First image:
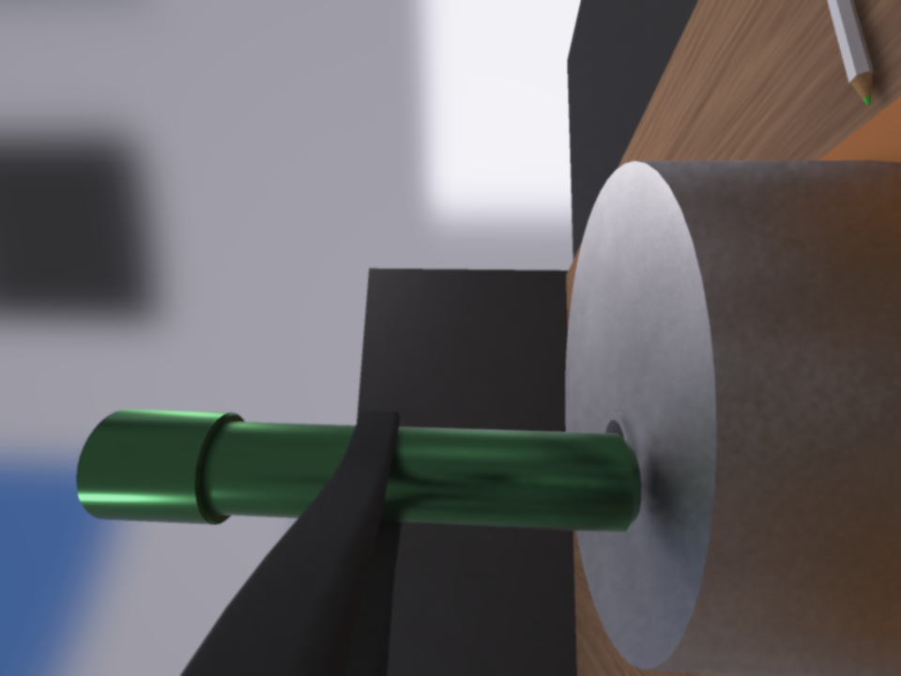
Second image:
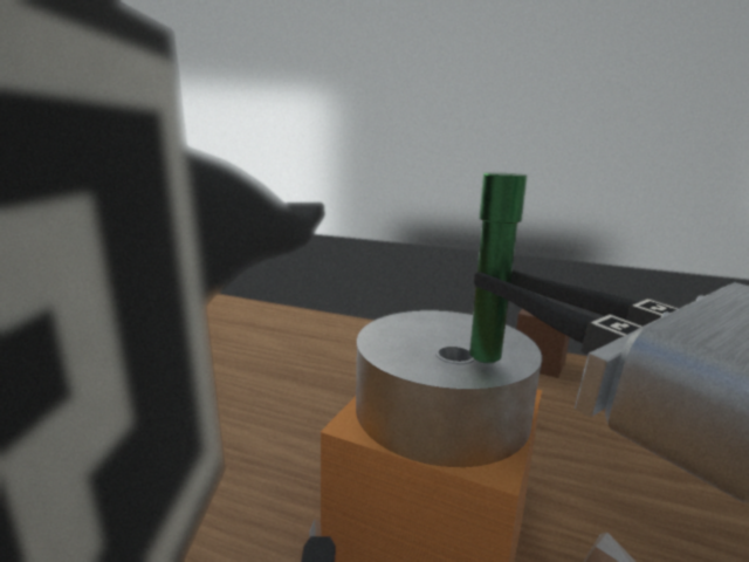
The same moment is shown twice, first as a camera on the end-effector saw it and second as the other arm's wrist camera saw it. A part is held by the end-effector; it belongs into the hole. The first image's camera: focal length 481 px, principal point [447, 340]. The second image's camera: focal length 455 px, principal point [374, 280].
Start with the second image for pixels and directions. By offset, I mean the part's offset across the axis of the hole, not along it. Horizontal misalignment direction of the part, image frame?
right
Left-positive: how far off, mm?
-17 mm
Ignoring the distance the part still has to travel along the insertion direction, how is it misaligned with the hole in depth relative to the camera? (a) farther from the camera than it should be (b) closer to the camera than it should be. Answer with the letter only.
b
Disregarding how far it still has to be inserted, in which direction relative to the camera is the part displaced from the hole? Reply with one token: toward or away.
toward
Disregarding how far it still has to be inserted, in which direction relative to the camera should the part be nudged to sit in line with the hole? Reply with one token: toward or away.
away
